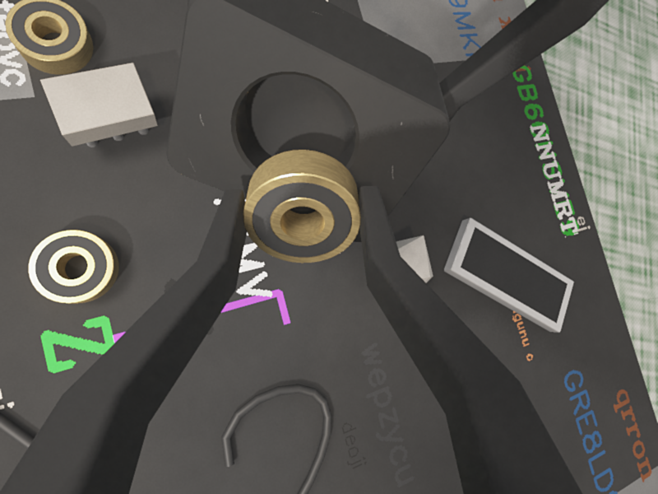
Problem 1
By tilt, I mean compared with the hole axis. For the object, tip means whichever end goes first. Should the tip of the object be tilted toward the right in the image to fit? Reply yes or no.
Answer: yes
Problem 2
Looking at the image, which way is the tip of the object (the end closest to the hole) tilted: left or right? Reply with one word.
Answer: left
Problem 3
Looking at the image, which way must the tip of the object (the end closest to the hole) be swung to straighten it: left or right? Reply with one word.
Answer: right
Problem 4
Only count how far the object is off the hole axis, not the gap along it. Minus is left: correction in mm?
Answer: -6.7 mm
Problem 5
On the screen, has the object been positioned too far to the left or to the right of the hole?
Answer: It has been positioned too far to the right.
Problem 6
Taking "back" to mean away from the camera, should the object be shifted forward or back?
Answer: forward
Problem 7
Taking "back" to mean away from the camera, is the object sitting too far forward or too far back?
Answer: too far back
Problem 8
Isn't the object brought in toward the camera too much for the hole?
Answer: No
